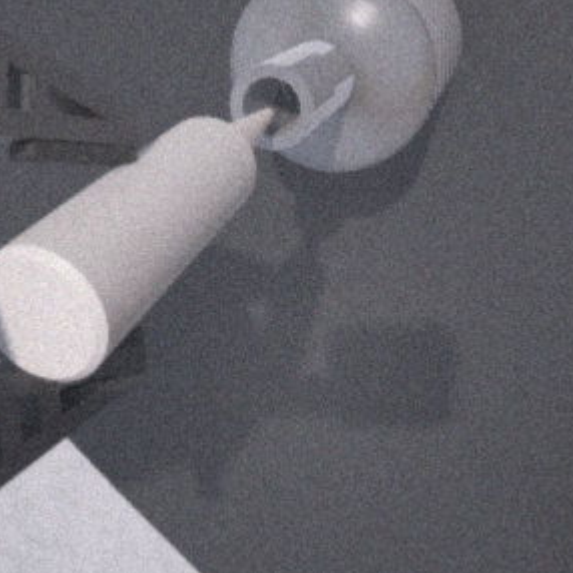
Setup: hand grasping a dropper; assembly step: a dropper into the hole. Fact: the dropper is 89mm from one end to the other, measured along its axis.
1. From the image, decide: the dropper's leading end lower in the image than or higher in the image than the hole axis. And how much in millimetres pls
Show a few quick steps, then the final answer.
Tip at (268, 113), hole at (271, 107)
Gap along the axis ≈ 0.2 mm
Pushed straight in, it lands at (268, 113)
Its miss has a component of 5.8 px toward the bottom of the picture
Scale that way ≈ 4.78 px/mm
Offset = 5.8 / 4.78 = 1.2 mm
Final answer: 1.2 mm lower
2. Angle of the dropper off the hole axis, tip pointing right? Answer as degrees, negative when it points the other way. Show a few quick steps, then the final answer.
Tip at (268, 113)
50 mm back along its center line: (173, 196)
If it were straight, that would be at (160, 185)
The difference has a component of 11.5 px right
At about 6.09 px/mm, that's 11.5 / 6.09 = 1.9 mm
Its back end leans asin(1.9 / 50) = 2° that way, so its tip points left
Final answer: -2
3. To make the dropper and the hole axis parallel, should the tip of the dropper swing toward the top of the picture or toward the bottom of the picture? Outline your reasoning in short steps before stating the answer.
Tip at (268, 113)
50 mm back along its center line: (173, 196)
If it were straight, that would be at (160, 185)
The difference has a component of 9.9 px toward the bottom of the picture
At about 6.4 px/mm, that's 9.9 / 6.4 = 1.5 mm
Its back end leans asin(1.5 / 50) = 2° that way, so its tip points toward the top of the picture
Final answer: down
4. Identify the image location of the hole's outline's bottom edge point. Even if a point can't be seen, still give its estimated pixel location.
(271, 136)
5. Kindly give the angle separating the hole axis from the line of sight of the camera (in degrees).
22
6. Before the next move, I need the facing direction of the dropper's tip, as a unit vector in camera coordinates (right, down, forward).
[0.27, -0.35, 0.90]
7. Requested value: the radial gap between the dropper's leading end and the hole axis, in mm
1.3
